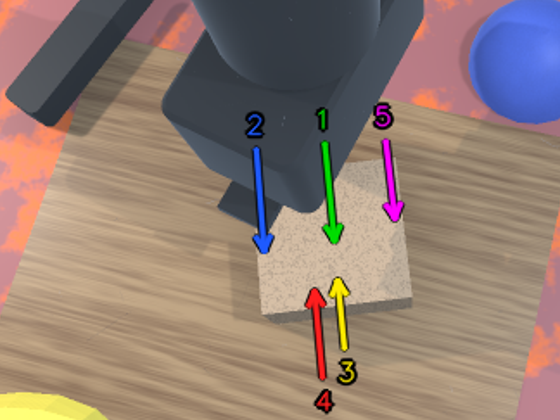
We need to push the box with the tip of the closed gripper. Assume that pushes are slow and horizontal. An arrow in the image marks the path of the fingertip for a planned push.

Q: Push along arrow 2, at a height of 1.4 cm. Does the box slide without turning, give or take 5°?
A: No
